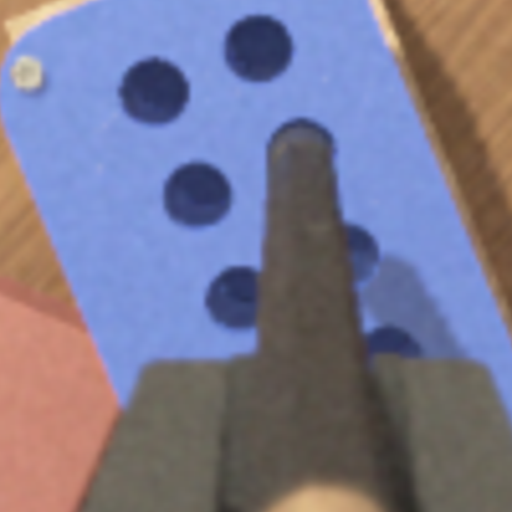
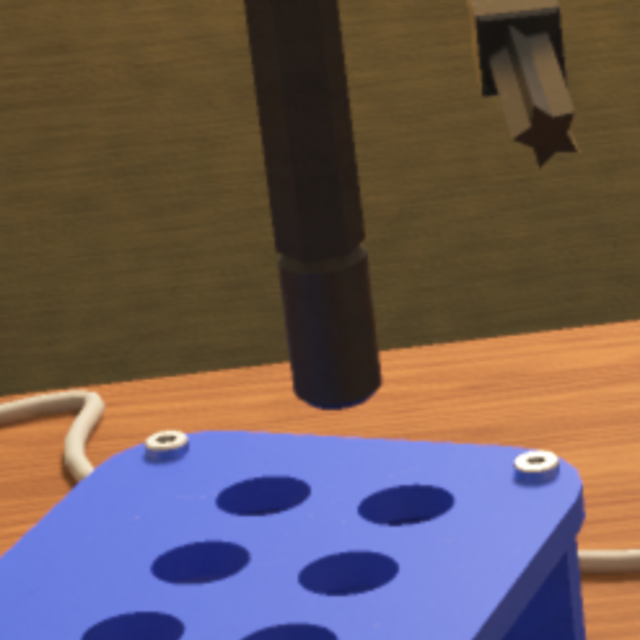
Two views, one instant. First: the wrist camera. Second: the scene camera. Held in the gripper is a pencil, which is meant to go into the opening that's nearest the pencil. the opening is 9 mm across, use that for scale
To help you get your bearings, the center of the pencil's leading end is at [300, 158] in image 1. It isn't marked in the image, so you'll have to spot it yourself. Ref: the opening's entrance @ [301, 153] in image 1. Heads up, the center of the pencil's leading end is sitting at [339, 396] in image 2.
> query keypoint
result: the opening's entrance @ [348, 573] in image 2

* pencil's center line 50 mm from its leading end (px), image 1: [305, 235]
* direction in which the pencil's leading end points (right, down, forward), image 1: [-0.01, -0.02, 1.00]
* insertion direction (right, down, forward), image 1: [0.00, -0.01, 1.00]
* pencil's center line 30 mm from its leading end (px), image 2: [299, 71]
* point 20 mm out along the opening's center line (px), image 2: [323, 365]
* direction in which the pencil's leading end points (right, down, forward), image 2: [0.09, 0.93, 0.36]
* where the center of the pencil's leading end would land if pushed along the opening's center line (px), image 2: [359, 566]
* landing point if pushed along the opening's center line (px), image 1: [301, 142]
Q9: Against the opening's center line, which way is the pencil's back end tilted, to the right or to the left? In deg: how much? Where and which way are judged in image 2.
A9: 0°
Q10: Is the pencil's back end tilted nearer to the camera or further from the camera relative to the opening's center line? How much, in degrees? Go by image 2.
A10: nearer, 1°
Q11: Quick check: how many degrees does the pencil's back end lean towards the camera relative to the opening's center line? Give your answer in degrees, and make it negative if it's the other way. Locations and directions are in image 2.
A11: 1
